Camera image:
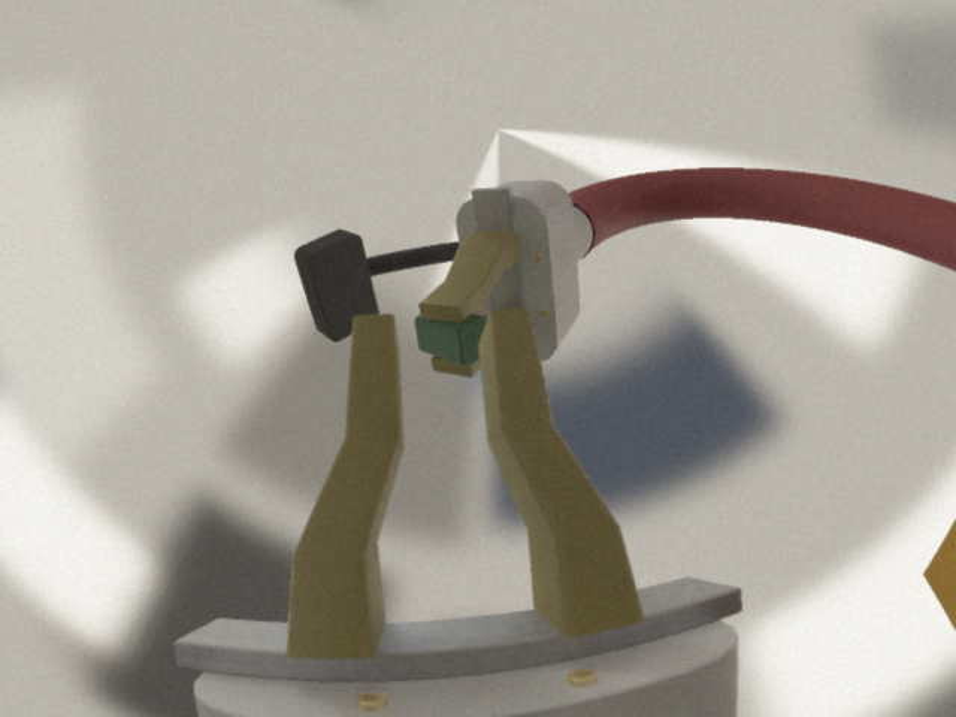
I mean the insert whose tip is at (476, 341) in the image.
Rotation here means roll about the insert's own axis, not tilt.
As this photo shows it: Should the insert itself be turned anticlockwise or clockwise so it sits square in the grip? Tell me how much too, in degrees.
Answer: Anticlockwise, 7 degrees
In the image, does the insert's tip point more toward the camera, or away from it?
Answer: Toward
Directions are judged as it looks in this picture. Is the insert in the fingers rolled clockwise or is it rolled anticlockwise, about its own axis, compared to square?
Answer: Clockwise
